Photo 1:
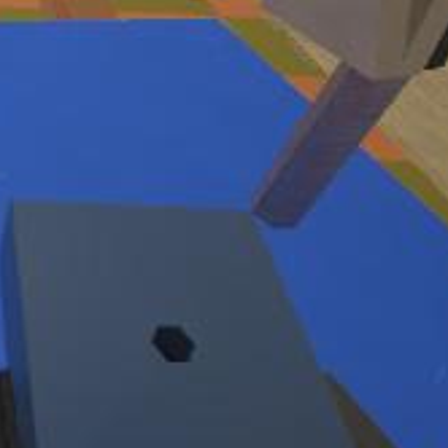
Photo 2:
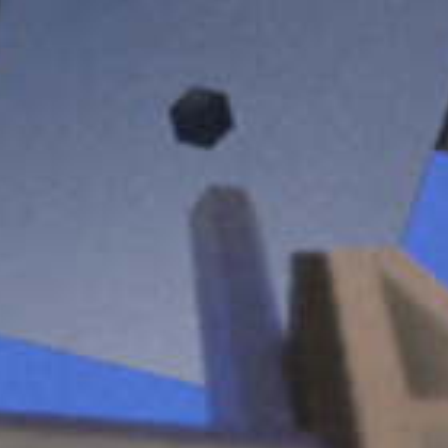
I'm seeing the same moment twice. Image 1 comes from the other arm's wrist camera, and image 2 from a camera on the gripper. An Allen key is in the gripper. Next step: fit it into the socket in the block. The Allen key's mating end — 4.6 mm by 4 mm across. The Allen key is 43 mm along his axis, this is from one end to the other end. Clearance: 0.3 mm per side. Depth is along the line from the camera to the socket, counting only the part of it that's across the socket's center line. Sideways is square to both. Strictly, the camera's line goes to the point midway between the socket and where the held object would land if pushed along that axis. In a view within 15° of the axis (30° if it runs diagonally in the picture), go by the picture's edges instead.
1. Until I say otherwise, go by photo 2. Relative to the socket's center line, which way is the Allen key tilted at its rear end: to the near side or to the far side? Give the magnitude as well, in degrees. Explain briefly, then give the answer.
If it were straight, the Allen key would be seen about 18° from end-on
It's seen about 17° from end-on
Its rear end leans 18 - 17 = 1° to the near side, so its tip points to the far side
So: 1° to the near side
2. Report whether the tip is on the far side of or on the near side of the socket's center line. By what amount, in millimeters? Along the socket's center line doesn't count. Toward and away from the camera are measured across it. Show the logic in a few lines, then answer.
Photo 2: tip at (223, 214), socket at (201, 117)
Photo 1: tip at (271, 212), socket at (173, 343)
Let g be the gap along the axis, d the offset away from photo 2's camera, and s the offset to the right in photo 2
s ≈ -0.7 mm
In photo 2 it looks 6.2 mm out along the axis: 0.27 g + 0.96 d + 0.01 s = 6.2
In photo 1 it looks 15.7 mm out along the axis: 0.55 g + 0.24 d - 0.8 s = 15.7
Solving: g = 28.2 mm, d = -1.5 mm
So: 1.5 mm to the near side
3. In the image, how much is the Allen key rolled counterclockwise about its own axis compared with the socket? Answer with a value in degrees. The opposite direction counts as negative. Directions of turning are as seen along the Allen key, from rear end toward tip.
11
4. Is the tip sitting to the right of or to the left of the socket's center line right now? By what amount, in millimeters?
0.7 mm left
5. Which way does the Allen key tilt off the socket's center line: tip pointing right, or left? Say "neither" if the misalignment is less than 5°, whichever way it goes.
neither
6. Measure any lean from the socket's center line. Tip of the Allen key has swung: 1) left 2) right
2
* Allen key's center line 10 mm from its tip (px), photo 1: (320, 143)
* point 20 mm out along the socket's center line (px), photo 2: (226, 193)
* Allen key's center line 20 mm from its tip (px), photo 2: (240, 320)
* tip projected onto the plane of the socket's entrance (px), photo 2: (188, 105)
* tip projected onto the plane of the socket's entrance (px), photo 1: (185, 349)
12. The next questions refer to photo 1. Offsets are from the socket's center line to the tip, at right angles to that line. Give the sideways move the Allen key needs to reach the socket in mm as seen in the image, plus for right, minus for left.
-1.4 mm
